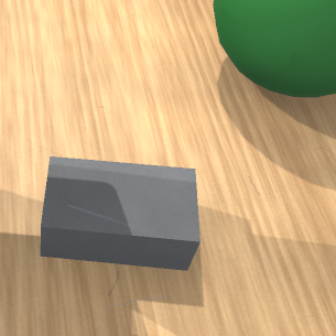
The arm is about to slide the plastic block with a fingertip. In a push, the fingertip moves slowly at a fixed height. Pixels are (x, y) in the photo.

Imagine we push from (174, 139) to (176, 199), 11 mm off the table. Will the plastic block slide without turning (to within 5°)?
No

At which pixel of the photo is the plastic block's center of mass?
(117, 212)

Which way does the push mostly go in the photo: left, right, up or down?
down
